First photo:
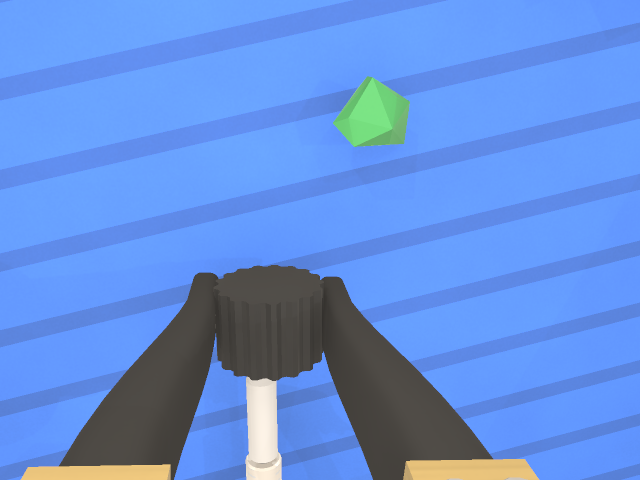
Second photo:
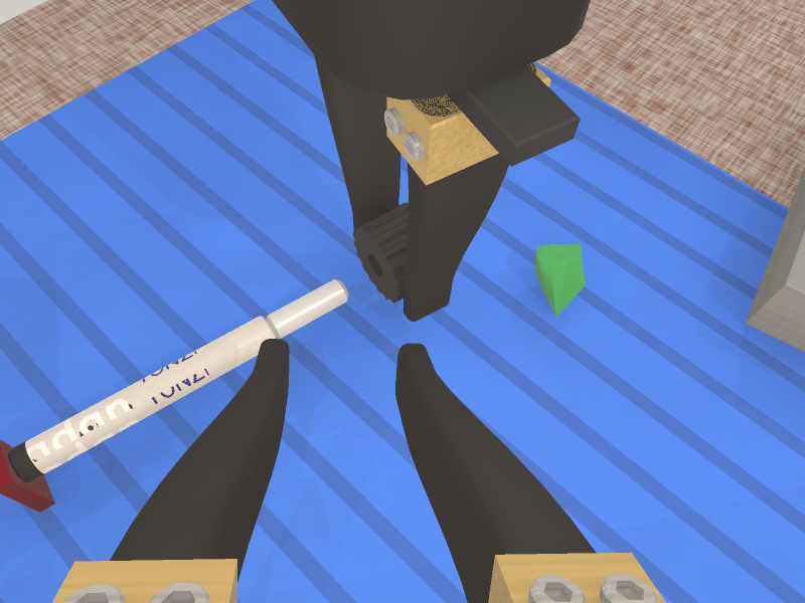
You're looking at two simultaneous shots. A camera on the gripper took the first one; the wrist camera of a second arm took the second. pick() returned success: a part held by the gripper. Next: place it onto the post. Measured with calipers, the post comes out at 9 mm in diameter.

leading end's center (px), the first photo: [270, 352]
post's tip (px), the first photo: [261, 374]
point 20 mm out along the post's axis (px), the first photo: [259, 311]
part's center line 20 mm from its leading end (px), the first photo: [269, 285]
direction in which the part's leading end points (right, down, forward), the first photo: [-0.01, 0.96, 0.29]
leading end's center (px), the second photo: [375, 265]
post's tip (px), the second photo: [344, 288]
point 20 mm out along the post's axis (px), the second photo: [391, 262]
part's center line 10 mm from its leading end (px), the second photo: [399, 252]
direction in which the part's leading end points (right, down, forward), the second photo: [-0.82, 0.47, -0.31]
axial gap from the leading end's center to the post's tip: 11 mm
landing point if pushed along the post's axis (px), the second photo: [347, 281]
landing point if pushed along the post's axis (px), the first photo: [271, 389]

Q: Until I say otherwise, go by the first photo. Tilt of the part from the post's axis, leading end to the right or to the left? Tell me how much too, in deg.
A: 0°

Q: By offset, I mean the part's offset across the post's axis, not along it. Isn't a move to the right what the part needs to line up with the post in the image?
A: No

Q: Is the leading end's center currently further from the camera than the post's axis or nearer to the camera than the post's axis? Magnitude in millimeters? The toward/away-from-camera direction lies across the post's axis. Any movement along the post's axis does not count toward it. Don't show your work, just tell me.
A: nearer, 9 mm

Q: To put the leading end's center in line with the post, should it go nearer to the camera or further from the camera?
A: further
